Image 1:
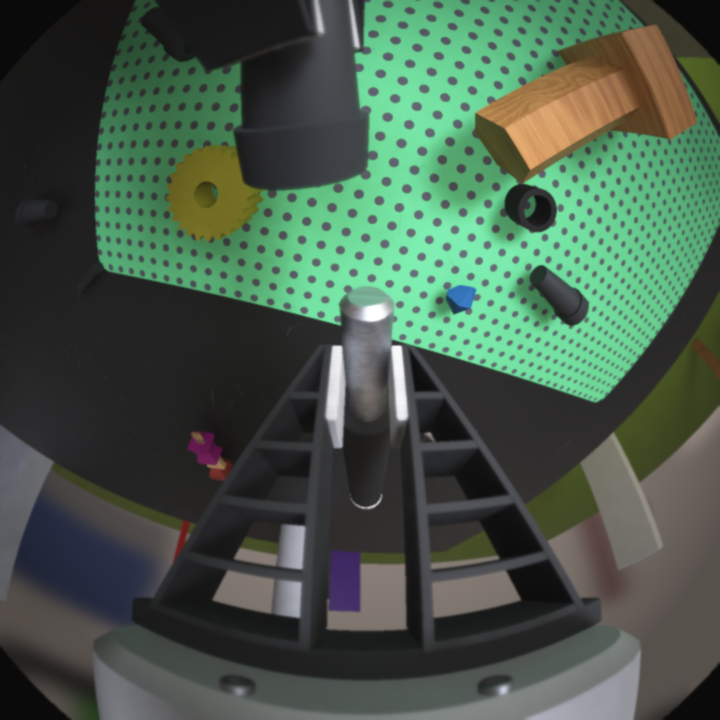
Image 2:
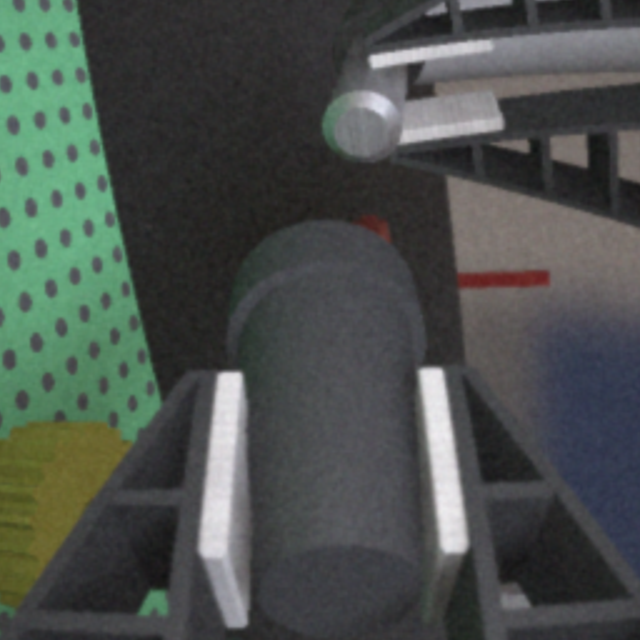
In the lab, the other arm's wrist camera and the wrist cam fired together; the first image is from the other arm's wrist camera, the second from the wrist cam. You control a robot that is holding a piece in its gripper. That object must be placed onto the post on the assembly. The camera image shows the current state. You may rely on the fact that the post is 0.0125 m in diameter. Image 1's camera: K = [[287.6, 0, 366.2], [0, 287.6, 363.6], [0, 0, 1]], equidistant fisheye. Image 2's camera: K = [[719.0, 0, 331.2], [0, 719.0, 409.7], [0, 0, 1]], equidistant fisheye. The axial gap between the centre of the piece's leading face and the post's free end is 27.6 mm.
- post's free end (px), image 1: [367, 296]
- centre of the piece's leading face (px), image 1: [304, 167]
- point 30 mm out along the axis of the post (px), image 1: [367, 156]
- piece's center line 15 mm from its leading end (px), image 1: [299, 95]
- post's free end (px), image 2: [361, 132]
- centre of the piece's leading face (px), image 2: [323, 301]
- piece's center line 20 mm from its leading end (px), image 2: [329, 398]
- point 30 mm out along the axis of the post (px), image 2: [341, 226]
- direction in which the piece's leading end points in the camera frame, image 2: [-0.04, -0.66, 0.75]
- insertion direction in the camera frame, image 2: [0.12, -0.70, 0.71]
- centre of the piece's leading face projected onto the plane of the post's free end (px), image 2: [344, 203]
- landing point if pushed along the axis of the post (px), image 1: [316, 284]
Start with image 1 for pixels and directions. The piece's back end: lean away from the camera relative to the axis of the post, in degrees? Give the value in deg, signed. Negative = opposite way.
-10
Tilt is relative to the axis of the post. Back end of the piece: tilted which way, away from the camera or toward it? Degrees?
Toward the camera, 10°
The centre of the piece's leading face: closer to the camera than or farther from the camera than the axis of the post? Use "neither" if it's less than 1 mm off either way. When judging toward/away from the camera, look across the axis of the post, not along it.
farther
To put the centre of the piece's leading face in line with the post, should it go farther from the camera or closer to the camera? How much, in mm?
6 mm closer
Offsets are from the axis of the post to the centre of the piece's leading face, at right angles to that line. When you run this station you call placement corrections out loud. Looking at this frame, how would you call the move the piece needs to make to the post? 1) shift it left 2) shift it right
2
